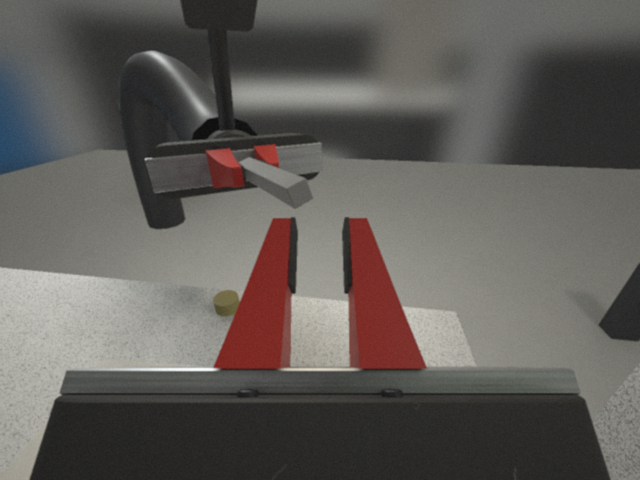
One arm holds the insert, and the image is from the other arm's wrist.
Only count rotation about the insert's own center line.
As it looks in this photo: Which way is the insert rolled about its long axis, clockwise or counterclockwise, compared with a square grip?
Counterclockwise
